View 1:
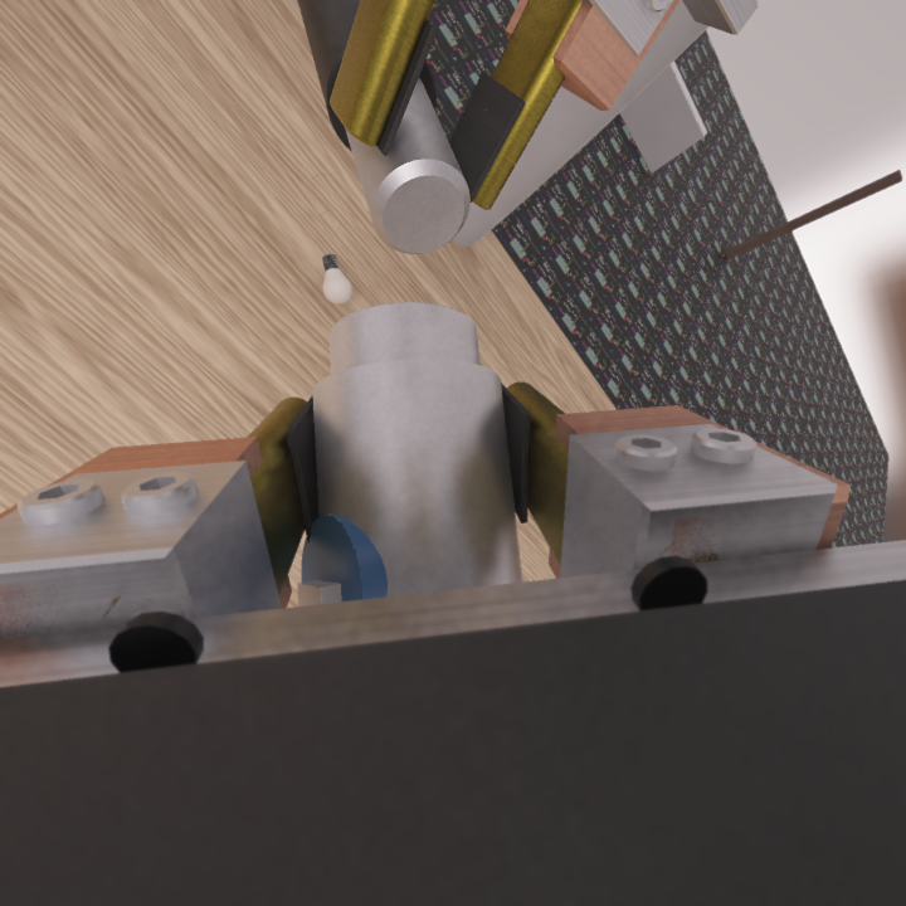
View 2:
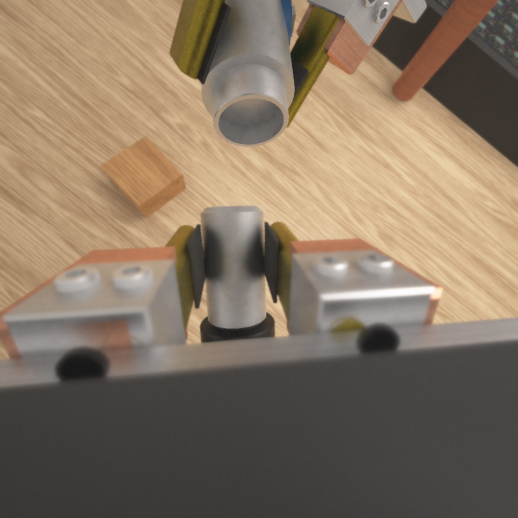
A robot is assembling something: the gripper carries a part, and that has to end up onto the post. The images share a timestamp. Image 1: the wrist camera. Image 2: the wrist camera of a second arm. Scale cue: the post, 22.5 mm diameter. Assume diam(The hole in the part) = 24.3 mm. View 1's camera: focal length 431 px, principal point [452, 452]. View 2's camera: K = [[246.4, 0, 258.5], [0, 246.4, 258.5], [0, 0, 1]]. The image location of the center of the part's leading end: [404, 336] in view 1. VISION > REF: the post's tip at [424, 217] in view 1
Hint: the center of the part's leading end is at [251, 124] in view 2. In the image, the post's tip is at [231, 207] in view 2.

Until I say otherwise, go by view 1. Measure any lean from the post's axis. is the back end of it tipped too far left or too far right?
left
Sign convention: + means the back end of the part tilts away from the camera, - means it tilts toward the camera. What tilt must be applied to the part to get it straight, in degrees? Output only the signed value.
-14
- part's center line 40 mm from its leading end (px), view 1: [421, 547]
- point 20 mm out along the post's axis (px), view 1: [447, 283]
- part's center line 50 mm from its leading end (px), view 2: [240, 12]
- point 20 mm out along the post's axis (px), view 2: [228, 148]
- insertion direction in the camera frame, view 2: [0.03, 0.98, 0.17]
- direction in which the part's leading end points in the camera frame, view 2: [0.09, 0.98, -0.15]
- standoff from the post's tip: 30 mm
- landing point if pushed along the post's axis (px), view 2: [254, 207]
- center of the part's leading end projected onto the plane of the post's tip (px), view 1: [373, 230]
